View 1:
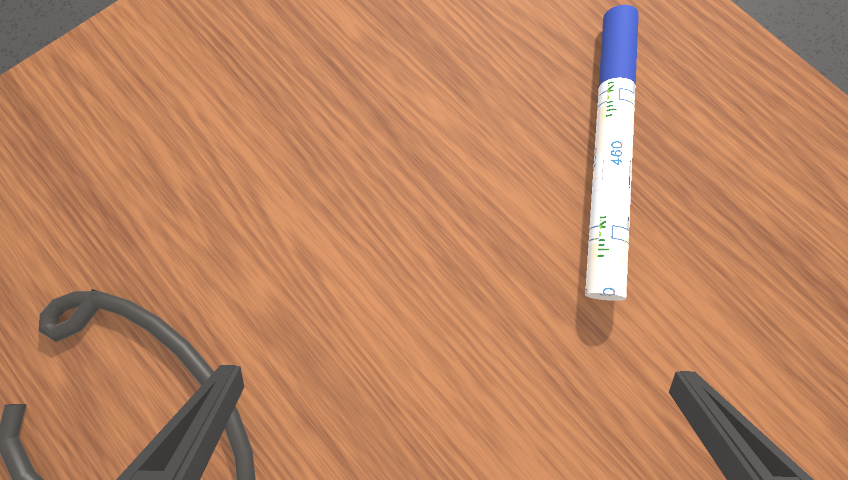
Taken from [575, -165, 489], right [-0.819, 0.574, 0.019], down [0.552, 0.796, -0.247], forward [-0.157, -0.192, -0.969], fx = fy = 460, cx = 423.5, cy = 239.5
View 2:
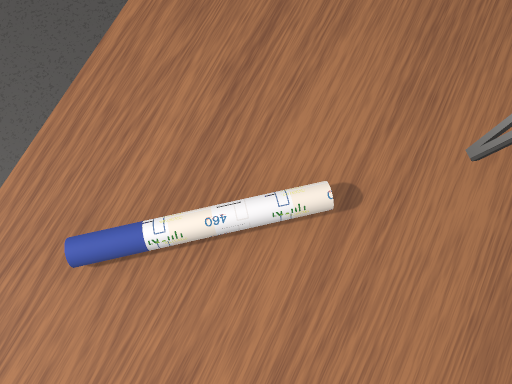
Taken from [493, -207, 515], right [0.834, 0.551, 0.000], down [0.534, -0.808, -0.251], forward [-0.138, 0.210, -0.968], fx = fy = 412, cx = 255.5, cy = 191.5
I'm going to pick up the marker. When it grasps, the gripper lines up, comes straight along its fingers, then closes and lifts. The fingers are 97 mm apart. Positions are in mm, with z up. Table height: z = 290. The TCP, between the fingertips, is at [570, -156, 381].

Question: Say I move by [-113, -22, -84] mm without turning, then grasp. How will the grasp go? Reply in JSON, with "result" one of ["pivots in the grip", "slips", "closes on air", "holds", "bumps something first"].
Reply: {"result": "holds"}

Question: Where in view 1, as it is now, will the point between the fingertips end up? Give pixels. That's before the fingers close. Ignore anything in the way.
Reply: [615, 178]
